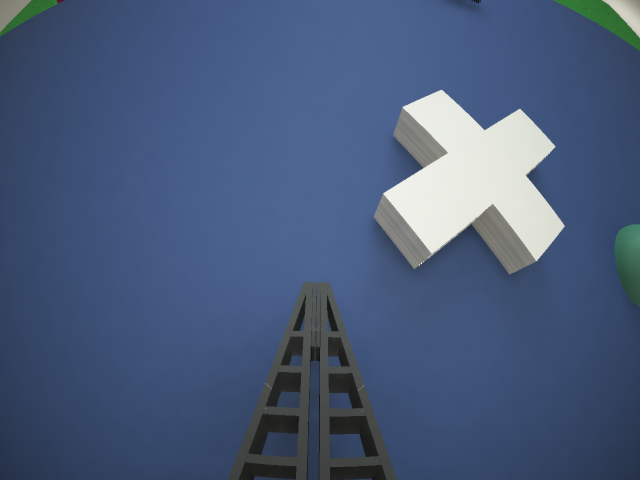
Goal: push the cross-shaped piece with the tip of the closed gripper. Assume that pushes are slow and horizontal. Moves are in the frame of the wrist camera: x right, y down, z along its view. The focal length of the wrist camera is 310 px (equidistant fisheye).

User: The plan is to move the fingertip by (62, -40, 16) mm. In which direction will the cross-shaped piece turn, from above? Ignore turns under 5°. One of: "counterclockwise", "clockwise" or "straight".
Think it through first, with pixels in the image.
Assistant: The push goes from (316, 290) to (458, 189).
In the image, it goes mostly right.
The center of mass is at (479, 176).
The push's line passes through the center of mass.
Pushing right, through the center of mass, slides it with almost no turn.
Answer: straight
